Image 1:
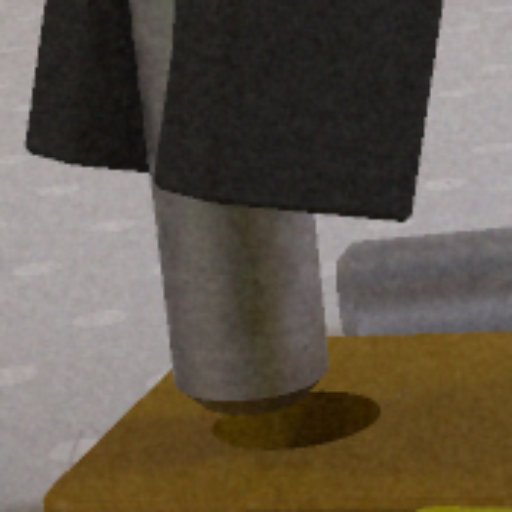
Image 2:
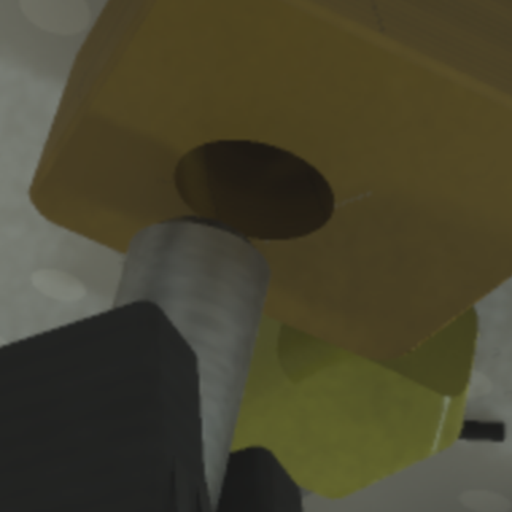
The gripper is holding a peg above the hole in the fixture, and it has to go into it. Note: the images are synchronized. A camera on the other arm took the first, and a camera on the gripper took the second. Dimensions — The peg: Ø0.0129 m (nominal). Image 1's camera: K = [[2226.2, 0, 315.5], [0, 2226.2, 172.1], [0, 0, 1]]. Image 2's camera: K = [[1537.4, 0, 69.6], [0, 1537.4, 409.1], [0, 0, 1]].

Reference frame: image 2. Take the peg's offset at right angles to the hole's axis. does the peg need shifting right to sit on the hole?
yes

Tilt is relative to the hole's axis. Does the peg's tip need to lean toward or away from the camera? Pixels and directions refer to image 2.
It needs to lean away from the camera.

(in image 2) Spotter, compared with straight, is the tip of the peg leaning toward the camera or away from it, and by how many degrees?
Toward the camera, 2°

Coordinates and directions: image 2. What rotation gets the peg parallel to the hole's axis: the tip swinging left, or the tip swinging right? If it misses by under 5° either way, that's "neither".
neither

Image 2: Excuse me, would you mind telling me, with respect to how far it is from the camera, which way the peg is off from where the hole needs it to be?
Too far from the camera

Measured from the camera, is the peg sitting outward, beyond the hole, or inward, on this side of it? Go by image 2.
Outward
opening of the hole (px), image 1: (296, 419)
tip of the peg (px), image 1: (254, 395)
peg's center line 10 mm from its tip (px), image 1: (242, 280)
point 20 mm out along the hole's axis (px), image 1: (268, 191)
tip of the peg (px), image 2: (204, 244)
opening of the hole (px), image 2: (253, 191)
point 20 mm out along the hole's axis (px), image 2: (200, 385)
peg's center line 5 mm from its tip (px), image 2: (191, 291)
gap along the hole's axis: 3.9 mm
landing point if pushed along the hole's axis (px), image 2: (214, 209)
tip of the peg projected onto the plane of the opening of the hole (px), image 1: (260, 439)
